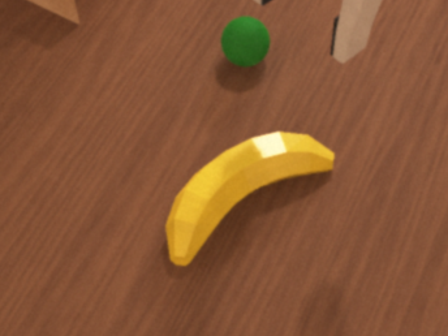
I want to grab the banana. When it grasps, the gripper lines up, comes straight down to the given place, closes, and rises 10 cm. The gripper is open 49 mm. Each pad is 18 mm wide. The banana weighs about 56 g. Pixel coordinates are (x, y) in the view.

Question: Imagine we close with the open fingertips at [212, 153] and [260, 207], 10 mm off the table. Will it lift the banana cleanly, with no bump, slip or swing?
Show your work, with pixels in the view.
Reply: Way in: clear.
The fingers overlap it by 17 mm from their tips.
Width at the pads: 32 mm
Once gripped, the pads press on it head-on.
Weight: about 56 g
Center of mass: [240, 180], 5 mm horizontally from the middle of where it's gripped
The pads can hold that.
Answer: Yes.
